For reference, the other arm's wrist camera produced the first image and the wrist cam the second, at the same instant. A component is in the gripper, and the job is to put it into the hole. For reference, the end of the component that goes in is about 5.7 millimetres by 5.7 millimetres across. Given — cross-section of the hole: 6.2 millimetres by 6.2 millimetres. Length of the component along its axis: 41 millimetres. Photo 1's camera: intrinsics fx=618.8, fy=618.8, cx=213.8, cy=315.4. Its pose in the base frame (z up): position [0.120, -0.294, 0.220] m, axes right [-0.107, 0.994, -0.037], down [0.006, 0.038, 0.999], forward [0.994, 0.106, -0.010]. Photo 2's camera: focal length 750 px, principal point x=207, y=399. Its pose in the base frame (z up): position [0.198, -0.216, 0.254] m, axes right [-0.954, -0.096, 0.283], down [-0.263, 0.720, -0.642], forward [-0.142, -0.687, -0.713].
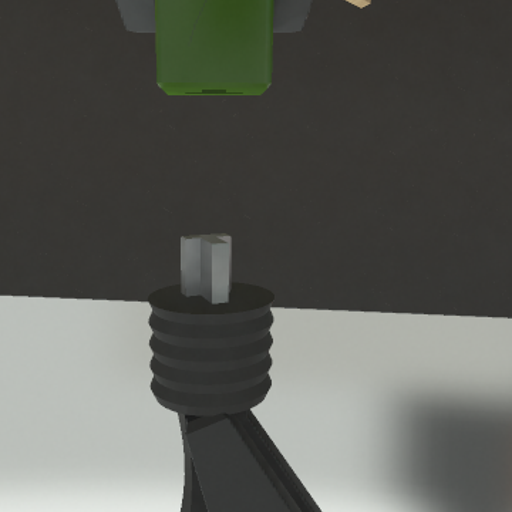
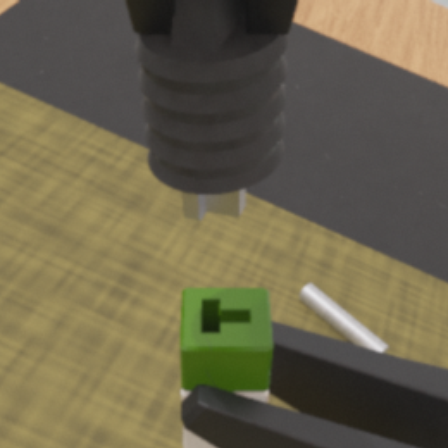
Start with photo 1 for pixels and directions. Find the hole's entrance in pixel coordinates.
x=214, y=91
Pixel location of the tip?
x=211, y=238
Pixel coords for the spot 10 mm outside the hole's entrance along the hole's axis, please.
x=213, y=188
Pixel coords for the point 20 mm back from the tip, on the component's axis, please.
x=211, y=397
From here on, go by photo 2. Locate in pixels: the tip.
x=217, y=208
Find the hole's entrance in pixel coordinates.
x=226, y=316
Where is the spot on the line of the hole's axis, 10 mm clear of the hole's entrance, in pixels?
x=228, y=252
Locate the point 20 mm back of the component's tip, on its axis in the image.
x=211, y=17
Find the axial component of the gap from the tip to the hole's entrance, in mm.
15.8 mm
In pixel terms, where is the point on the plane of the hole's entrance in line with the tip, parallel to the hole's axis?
x=215, y=314
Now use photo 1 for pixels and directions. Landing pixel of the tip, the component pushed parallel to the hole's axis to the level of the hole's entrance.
x=211, y=92
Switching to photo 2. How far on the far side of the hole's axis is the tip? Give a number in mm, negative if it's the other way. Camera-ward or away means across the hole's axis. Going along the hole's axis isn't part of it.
0.2
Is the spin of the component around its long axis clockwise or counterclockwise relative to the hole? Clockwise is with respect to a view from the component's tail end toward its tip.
Clockwise
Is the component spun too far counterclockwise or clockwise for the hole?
Clockwise
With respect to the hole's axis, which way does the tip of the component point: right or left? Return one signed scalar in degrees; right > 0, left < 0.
2
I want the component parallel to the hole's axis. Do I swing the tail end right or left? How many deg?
Right, 2 degrees
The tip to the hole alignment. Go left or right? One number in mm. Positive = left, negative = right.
-1.3
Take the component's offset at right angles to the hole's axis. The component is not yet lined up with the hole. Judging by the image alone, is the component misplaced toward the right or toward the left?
Toward the left
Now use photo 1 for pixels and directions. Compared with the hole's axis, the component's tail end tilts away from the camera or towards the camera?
Away
